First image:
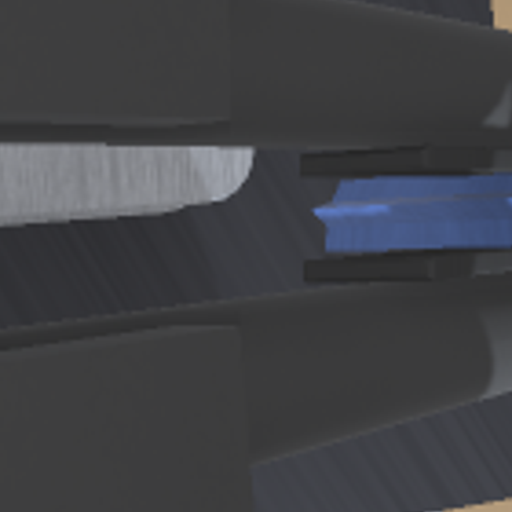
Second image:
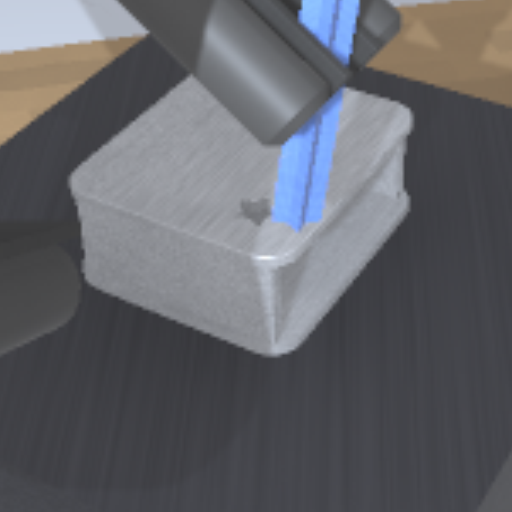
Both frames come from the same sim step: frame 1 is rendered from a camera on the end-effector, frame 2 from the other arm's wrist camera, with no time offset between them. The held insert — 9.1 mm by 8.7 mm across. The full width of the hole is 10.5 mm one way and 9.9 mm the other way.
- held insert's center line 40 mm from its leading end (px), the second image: [322, 41]
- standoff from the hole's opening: 18 mm
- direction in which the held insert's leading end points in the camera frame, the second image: [-0.13, 0.74, 0.66]
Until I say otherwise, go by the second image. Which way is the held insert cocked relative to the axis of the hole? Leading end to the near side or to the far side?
far side
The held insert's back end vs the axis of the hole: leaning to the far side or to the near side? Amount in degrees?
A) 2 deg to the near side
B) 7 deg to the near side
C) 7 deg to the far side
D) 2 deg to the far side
B
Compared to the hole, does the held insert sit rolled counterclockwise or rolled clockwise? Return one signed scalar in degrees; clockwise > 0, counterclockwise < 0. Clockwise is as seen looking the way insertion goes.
0
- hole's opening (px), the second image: [256, 210]
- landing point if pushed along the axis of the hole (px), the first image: [299, 224]
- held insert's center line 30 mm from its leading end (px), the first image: [474, 212]
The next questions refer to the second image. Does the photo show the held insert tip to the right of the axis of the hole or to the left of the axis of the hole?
right
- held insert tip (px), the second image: [295, 215]
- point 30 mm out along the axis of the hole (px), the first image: [215, 75]
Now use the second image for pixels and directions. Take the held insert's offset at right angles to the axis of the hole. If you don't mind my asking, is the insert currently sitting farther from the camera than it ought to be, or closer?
closer
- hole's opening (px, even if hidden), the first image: [156, 106]
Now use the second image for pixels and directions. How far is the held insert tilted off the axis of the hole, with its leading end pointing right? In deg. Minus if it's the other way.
-7
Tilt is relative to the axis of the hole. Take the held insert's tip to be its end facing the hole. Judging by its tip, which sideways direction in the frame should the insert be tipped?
Right
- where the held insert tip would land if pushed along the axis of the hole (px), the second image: [297, 287]
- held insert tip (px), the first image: [343, 218]
